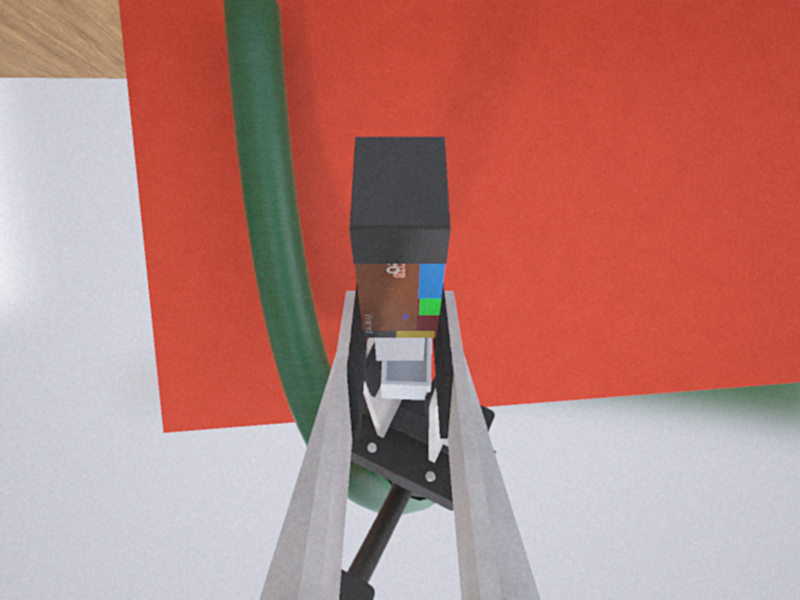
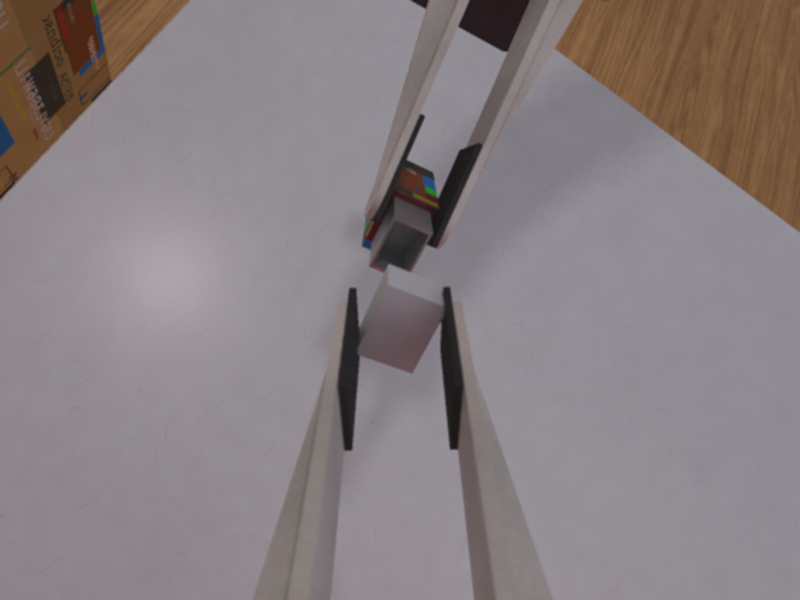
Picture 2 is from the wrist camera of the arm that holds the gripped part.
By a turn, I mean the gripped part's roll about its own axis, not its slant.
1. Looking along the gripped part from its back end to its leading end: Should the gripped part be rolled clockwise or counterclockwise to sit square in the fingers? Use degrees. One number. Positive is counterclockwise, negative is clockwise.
+24
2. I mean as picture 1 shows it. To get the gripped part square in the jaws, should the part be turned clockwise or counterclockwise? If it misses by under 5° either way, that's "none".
Clockwise
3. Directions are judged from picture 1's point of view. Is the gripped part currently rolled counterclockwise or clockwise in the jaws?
Counterclockwise
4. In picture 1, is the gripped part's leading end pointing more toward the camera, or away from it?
Toward
